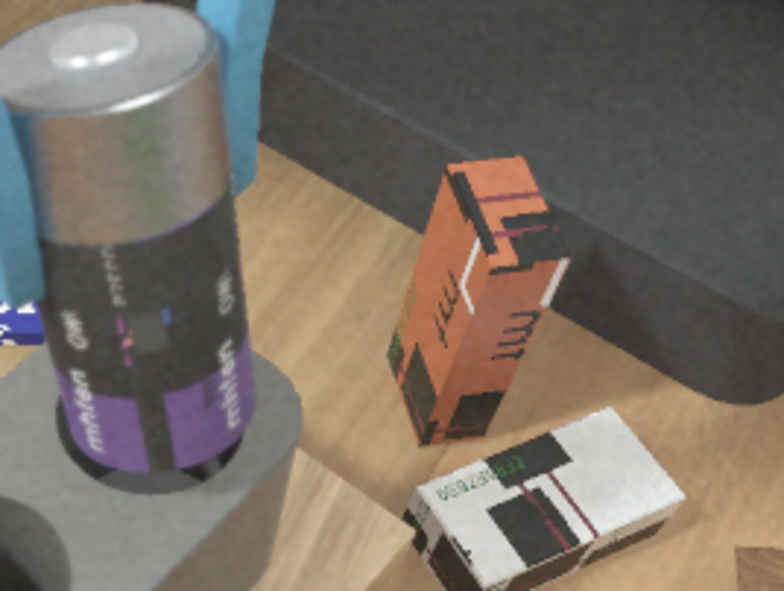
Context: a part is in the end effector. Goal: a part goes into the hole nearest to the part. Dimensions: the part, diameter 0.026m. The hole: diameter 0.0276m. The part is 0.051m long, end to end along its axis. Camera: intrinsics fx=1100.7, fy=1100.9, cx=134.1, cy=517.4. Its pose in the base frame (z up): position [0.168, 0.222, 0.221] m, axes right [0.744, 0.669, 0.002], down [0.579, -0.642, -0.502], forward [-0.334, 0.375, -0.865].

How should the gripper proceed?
Swing the part's rear end 10 degrees right and 13 degrees toward the camera, pivoting on its tip. Move the part 1.5 mm left and 3.4 mm away from the camera. Then slide it straight in.
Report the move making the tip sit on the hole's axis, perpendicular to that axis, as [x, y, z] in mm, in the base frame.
[-3.3, 1.6, 0.0]
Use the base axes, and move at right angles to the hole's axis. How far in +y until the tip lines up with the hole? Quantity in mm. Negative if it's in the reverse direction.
1.6
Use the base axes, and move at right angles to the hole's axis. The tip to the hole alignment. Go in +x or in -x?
-x
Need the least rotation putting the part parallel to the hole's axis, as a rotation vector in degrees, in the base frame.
[4, 16, 0]
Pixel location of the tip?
[161, 408]
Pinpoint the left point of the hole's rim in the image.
[55, 410]
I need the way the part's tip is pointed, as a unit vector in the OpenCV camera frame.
[0.16, 0.68, 0.72]
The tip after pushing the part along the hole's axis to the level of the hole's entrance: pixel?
[160, 433]
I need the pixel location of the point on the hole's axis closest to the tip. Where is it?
[151, 388]
